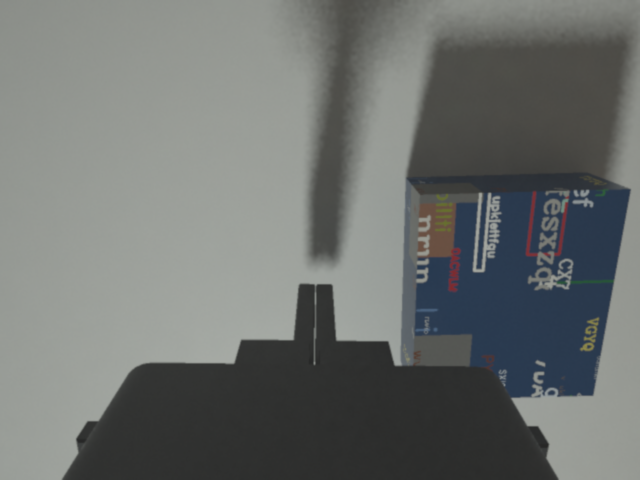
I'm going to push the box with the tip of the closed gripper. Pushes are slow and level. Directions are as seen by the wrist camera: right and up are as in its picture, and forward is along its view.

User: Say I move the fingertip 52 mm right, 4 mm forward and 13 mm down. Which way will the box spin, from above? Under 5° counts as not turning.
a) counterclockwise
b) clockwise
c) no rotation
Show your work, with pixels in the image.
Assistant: The push goes from [315, 316] to [480, 353].
In the image, it goes mostly right.
The center of mass is at [499, 286].
The push's line passes below the center of mass.
Pushing right, below the center of mass, turns it counterclockwise.
Answer: a

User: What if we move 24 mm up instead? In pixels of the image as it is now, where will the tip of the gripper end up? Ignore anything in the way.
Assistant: [315, 236]

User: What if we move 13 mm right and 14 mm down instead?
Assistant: [357, 360]
